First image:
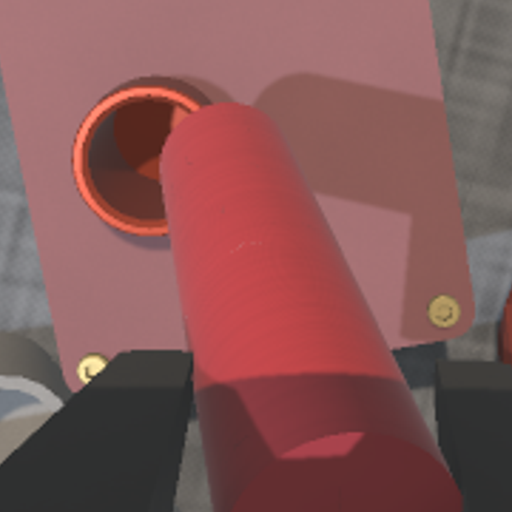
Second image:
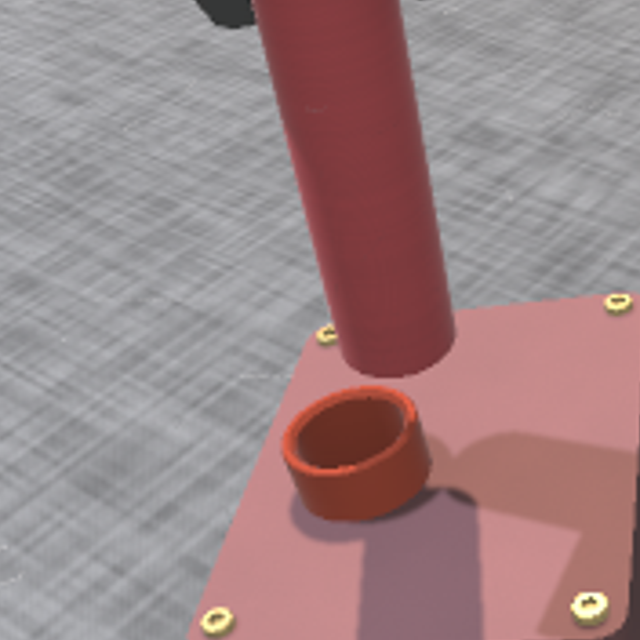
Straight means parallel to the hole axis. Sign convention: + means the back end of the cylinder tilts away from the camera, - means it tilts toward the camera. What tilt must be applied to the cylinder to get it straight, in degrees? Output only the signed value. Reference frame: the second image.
+11

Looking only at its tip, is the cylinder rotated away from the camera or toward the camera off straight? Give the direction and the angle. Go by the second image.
Away from the camera, 11°

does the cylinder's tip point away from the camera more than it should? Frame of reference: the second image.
yes

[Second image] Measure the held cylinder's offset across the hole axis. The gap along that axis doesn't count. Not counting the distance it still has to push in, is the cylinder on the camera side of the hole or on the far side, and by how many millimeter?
On the camera side, 5 mm.

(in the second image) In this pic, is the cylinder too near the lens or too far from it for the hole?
Too near

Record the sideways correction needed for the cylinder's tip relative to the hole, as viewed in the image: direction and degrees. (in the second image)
Right, 3°

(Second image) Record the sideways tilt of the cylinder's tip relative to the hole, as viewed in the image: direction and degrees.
Left, 3°

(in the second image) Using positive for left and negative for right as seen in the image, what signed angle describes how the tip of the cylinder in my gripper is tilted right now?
3°

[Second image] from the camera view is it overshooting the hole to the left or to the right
to the right

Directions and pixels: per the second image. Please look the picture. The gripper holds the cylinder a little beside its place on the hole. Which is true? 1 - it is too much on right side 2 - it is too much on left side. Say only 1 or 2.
1
